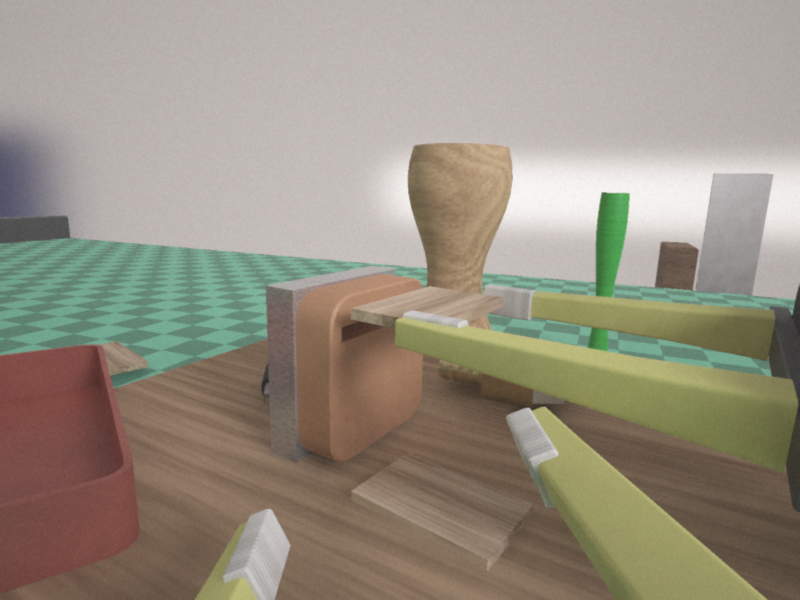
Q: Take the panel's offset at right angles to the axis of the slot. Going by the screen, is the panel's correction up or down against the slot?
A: The correction is down on the screen.

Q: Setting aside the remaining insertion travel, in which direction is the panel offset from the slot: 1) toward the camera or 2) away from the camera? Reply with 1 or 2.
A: 1
